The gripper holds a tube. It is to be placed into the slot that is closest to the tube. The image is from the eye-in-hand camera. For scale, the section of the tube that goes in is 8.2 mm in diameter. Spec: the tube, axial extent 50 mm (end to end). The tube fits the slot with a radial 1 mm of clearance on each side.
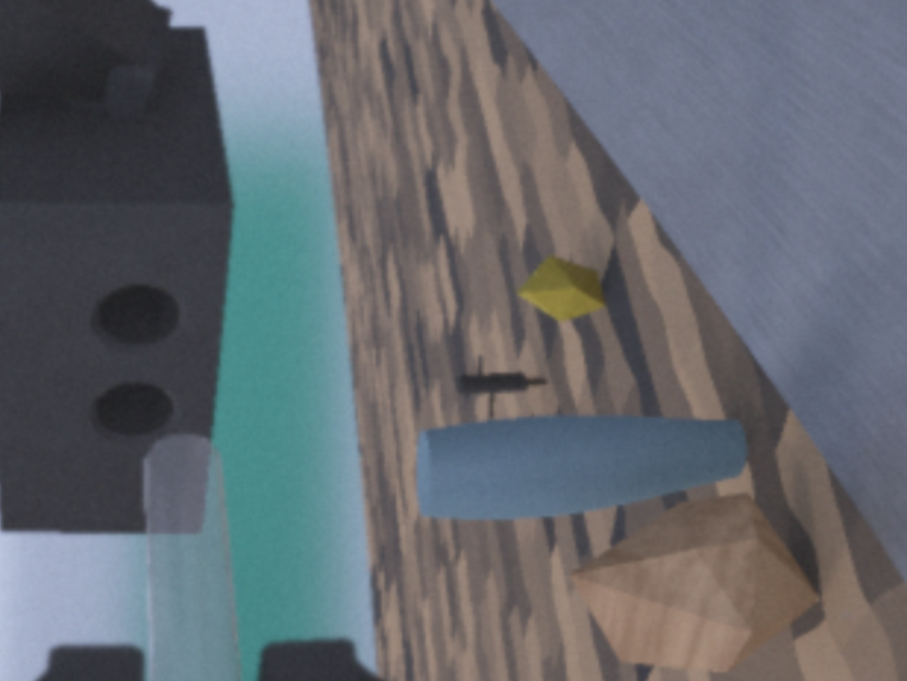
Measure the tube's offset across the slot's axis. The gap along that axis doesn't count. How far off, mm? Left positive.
-4.0 mm

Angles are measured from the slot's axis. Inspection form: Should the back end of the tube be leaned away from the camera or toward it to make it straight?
The back end should be leaned 2.8° away from the camera.

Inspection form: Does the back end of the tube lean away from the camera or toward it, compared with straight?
The back end leans 2.8° toward the camera.

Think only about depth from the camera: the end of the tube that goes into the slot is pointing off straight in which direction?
Away from the camera

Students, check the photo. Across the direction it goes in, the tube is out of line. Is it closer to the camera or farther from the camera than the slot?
Closer

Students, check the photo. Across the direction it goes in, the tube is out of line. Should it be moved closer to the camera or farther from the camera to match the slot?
Farther

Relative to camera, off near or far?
Near
